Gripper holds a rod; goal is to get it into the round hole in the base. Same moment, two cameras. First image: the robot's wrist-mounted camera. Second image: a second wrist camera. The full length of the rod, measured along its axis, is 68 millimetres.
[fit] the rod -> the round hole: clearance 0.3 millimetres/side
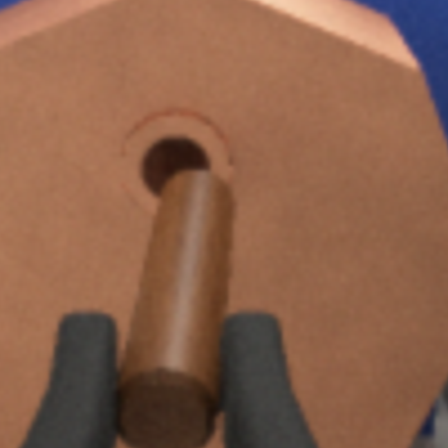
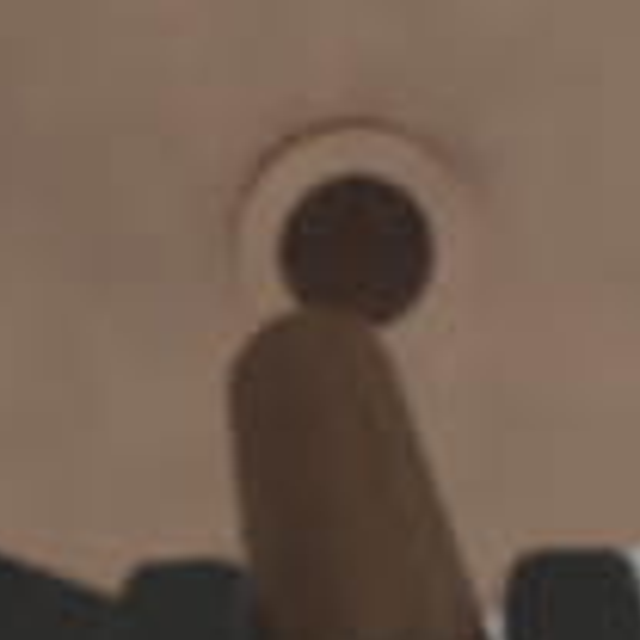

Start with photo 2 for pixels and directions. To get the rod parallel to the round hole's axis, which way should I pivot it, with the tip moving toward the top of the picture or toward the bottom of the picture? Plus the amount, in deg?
up, 0.9 degrees

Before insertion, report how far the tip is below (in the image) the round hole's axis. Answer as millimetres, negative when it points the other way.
4

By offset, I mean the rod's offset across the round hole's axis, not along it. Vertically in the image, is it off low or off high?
Low

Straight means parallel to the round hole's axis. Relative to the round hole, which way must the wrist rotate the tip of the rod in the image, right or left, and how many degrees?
Right, 2.6 degrees
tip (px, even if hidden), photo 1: (197, 202)
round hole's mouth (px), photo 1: (176, 169)
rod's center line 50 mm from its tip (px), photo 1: (175, 346)
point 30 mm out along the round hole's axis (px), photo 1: (171, 230)
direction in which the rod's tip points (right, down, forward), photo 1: [0.07, -0.39, 0.92]
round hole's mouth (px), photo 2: (356, 252)
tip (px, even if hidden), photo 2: (311, 390)
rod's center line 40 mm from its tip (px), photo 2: (353, 573)
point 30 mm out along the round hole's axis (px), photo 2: (369, 349)
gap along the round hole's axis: 27 mm
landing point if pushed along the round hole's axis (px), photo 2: (306, 298)
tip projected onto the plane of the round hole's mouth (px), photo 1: (198, 151)

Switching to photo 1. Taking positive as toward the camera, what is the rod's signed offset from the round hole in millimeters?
+4 mm

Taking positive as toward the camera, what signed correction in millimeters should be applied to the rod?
-4 mm
